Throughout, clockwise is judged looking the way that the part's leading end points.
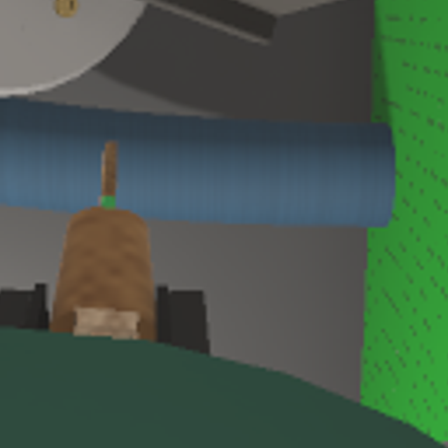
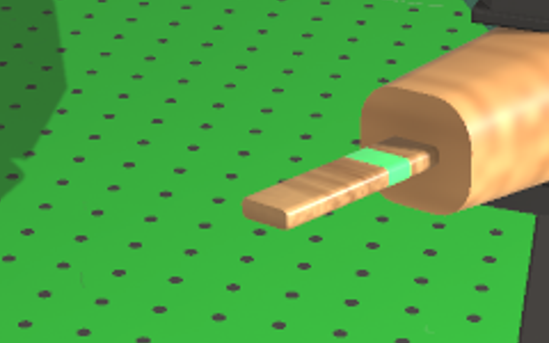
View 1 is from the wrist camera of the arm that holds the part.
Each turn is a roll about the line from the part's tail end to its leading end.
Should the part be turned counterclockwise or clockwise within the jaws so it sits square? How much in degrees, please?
7° counterclockwise

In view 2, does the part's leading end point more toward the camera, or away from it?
Toward
